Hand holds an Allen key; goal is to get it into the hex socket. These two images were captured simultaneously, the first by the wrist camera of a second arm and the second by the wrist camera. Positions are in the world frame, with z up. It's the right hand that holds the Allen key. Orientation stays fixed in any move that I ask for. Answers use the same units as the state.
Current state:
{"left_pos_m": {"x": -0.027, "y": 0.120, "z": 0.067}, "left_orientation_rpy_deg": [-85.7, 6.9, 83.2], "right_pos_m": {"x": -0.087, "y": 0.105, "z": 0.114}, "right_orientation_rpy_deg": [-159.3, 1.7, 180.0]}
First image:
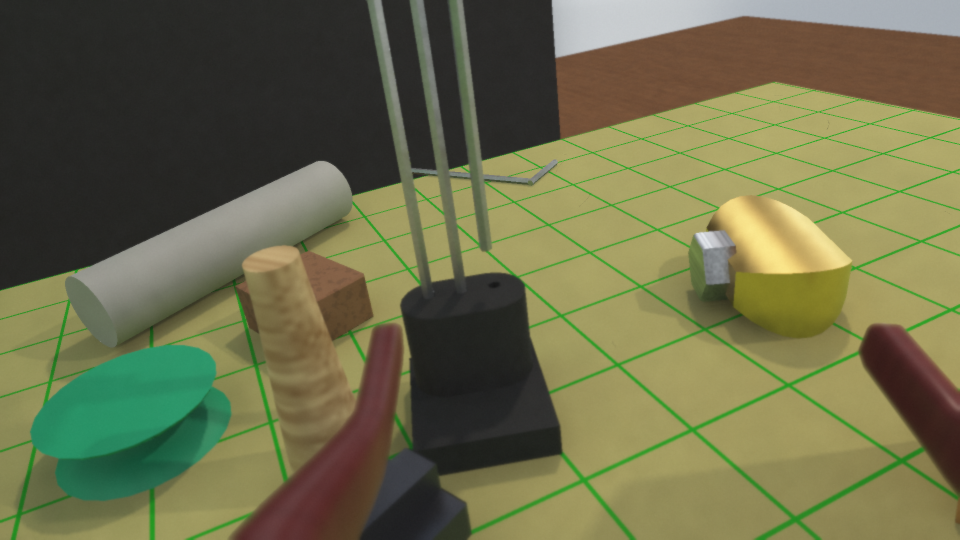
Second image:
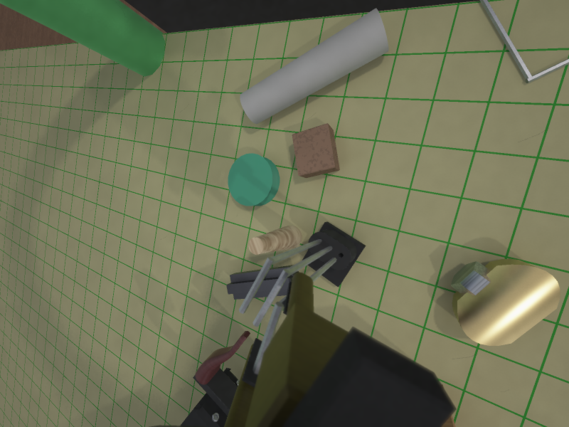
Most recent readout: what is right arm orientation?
[-159.3, 1.7, 180.0]
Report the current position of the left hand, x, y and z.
{"x": -0.027, "y": 0.120, "z": 0.067}
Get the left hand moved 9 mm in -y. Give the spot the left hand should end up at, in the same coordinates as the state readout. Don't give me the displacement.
{"x": -0.027, "y": 0.111, "z": 0.067}
